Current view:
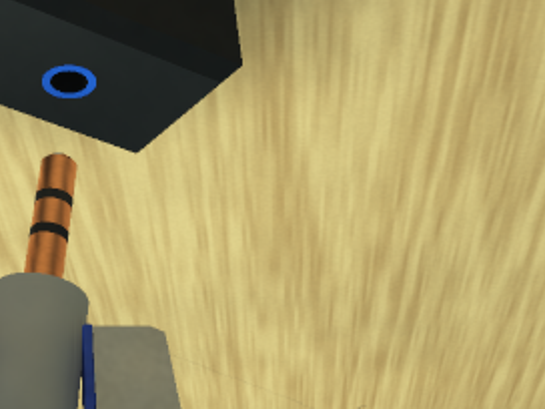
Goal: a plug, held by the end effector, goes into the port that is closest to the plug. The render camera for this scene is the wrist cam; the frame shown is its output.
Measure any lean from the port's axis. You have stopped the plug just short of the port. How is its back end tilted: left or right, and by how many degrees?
Left, 6°
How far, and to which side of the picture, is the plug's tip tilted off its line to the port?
6° to the right
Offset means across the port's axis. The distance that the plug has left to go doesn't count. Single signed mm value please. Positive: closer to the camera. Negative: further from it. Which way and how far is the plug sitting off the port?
3
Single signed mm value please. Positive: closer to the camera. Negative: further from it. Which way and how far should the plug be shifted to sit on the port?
-3
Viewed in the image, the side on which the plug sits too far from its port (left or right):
Left
